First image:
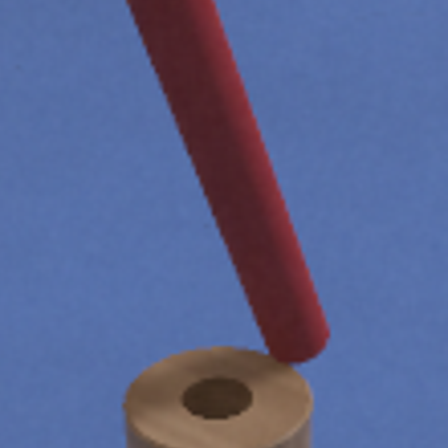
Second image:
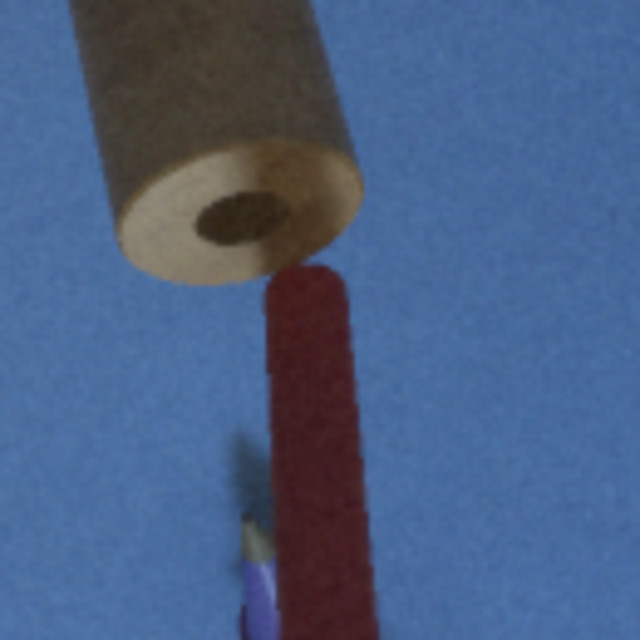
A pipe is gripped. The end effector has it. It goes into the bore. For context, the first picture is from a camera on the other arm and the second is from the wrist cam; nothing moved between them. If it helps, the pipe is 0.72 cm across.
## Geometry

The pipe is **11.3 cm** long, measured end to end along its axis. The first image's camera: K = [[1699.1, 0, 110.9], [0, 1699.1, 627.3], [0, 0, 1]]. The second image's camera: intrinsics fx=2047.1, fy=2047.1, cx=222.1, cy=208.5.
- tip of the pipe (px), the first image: (297,338)
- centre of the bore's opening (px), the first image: (217,398)
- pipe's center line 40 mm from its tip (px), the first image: (196,69)
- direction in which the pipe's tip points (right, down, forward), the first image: [0.33, 0.49, 0.81]
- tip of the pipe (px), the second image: (305,294)
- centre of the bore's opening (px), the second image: (242,218)
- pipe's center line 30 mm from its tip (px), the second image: (323,554)
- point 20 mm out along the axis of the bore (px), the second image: (295,434)
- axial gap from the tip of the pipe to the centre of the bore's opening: 1 mm
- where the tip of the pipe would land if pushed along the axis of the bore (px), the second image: (302,280)
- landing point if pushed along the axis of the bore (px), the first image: (297,349)
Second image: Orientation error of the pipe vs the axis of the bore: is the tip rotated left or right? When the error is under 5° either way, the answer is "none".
right
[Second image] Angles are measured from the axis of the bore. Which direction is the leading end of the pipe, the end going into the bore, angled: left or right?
right
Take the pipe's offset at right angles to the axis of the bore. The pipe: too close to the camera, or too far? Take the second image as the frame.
Too far
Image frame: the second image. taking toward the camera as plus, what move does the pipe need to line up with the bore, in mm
+12 mm
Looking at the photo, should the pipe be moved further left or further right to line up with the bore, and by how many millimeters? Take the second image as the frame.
Further left, 4 mm
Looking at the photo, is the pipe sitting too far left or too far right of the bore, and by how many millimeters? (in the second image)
Too far right, 4 mm
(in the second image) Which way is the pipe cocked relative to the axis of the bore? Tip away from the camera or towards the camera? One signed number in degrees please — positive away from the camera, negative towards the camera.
+20.5
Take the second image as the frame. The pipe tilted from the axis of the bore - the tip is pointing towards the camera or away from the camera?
away
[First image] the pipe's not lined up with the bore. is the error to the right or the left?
to the right
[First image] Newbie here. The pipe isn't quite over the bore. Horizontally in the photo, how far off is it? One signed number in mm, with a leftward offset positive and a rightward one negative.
-9 mm
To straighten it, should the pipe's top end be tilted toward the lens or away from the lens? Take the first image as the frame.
Away from the lens, 16.5 degrees.
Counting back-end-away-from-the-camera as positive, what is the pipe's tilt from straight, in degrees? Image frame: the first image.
-16.5 degrees
